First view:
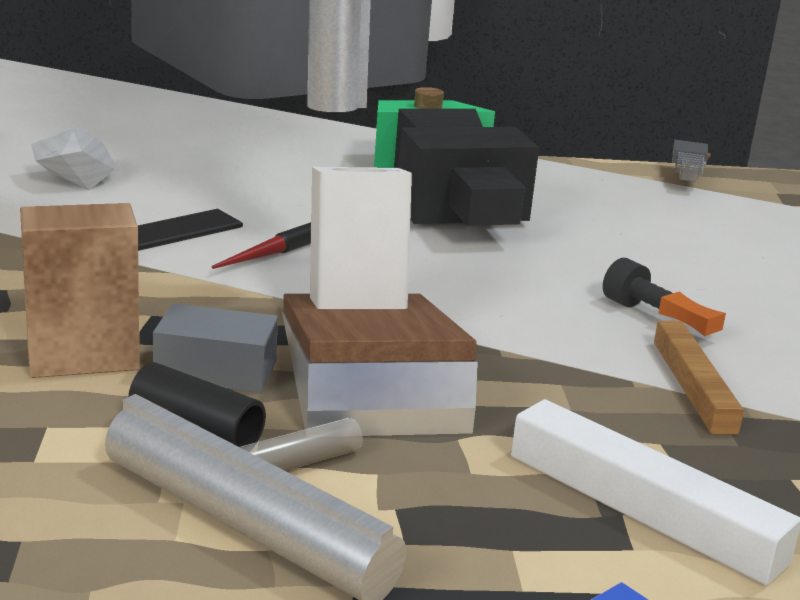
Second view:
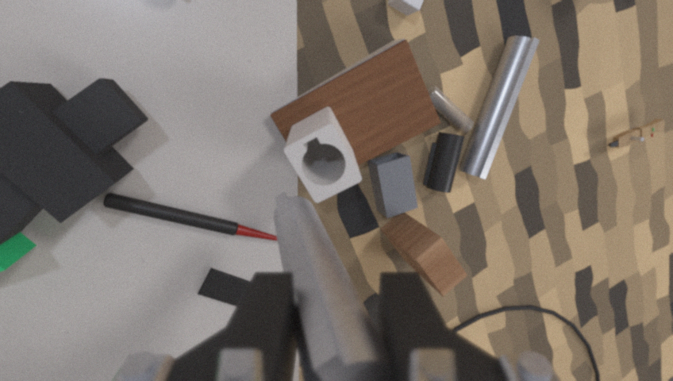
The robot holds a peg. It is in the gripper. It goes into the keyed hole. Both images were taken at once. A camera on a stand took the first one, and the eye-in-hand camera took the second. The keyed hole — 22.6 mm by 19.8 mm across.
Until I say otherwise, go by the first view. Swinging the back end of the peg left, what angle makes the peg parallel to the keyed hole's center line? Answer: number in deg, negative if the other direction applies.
1
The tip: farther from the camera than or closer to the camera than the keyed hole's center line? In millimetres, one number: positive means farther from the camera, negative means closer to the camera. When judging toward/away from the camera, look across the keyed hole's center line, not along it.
16.7
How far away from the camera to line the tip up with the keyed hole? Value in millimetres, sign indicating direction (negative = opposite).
-16.7
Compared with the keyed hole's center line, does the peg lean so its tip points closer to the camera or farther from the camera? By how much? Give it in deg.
12° farther
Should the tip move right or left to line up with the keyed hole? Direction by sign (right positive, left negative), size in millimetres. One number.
10.1
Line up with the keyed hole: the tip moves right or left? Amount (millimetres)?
10.1 mm right
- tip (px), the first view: x=332, y=106
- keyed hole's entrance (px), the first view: x=360, y=169
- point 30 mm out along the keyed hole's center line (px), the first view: x=363, y=78
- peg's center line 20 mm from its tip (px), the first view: x=334, y=47
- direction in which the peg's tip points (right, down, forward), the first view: [-0.05, 0.93, 0.37]
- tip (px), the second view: x=294, y=216
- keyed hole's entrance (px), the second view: x=323, y=165
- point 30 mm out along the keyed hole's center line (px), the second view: x=324, y=190
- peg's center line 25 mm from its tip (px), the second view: x=303, y=242
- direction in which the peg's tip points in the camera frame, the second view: [-0.23, -0.30, 0.92]
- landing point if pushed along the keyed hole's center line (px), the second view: x=297, y=196
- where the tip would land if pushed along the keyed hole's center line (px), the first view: x=331, y=165
